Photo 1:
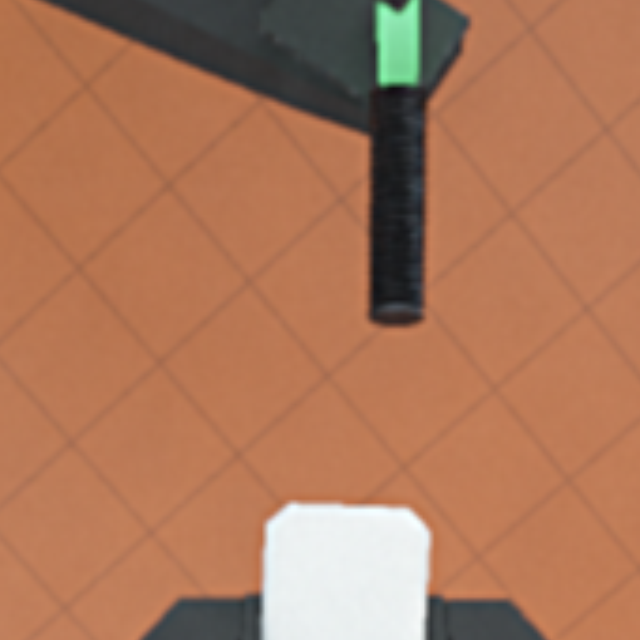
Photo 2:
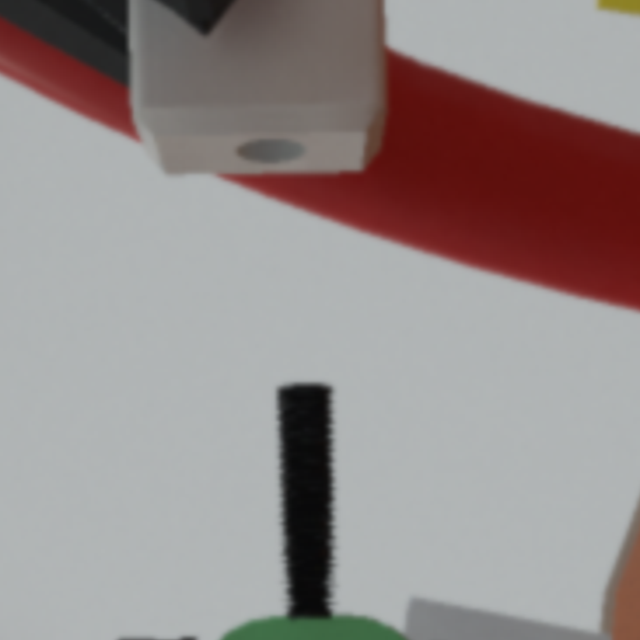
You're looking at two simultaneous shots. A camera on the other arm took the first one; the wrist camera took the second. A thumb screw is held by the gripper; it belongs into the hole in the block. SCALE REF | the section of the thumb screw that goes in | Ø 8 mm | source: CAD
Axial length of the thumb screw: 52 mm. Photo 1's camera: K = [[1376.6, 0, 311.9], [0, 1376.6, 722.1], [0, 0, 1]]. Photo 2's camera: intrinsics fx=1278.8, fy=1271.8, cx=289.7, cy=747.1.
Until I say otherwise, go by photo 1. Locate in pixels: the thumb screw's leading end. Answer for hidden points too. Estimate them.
[396, 319]
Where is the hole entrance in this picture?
[344, 526]
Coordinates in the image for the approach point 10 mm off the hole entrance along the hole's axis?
[349, 450]
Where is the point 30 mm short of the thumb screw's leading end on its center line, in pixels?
[398, 96]
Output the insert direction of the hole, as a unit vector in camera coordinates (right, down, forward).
[-0.05, 1.00, -0.02]
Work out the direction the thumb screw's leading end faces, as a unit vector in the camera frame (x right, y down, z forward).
[-0.01, 1.00, -0.03]
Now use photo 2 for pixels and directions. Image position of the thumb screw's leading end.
[304, 388]
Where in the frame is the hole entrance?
[271, 151]
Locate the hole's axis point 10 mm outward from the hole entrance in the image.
[272, 233]
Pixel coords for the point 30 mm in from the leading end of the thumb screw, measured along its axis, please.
[310, 614]
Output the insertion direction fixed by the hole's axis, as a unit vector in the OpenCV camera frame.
[-0.02, -0.99, -0.12]
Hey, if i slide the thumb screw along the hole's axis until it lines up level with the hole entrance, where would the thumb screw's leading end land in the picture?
[301, 164]
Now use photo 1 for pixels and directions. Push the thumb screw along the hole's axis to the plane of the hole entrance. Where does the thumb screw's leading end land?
[384, 532]
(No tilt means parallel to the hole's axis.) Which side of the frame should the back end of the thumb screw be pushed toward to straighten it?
Right
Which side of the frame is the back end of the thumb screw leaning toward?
Left
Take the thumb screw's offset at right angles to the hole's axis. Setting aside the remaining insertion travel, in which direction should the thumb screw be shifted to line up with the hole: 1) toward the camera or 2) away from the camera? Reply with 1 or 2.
1
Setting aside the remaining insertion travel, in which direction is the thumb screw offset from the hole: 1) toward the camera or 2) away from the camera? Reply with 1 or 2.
2
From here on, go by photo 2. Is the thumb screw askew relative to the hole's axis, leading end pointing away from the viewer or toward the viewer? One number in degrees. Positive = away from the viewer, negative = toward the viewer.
2.4
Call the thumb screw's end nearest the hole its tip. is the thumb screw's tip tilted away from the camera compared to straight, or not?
yes
